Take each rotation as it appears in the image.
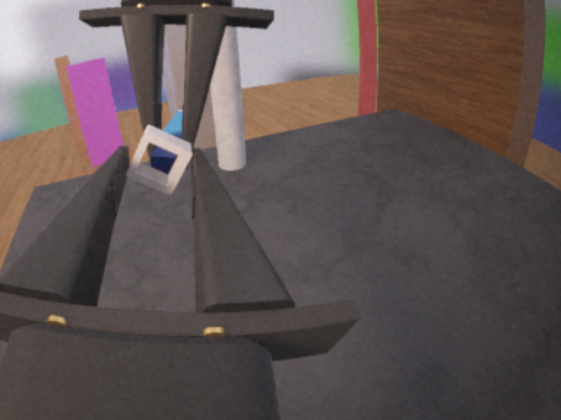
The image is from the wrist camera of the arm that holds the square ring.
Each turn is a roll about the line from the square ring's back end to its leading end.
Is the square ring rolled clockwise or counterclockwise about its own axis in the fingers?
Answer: Clockwise
